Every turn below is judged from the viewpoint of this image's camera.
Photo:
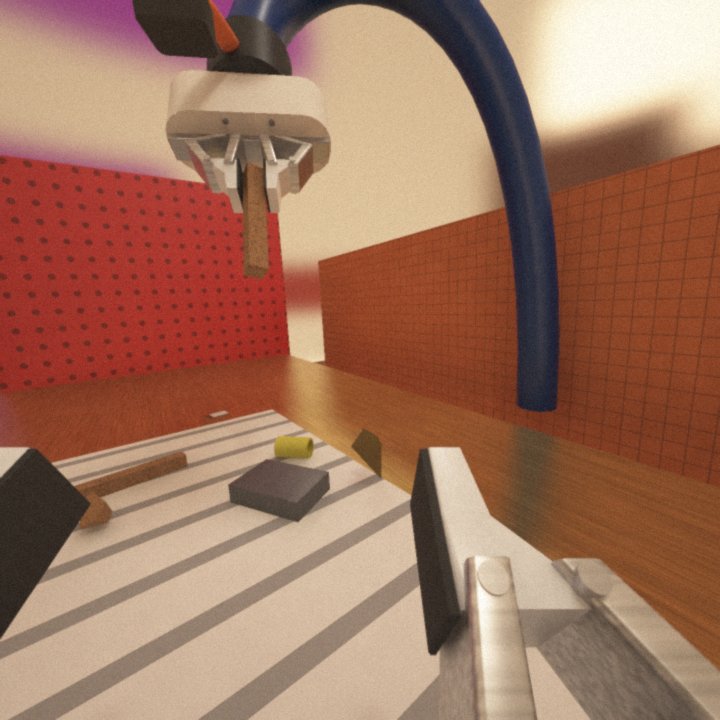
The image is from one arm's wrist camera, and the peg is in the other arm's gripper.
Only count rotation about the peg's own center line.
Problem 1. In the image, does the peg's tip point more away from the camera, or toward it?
Toward
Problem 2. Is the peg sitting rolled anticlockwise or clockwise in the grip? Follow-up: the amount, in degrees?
Clockwise, 28 degrees
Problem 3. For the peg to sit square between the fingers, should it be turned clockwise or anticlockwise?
Anticlockwise
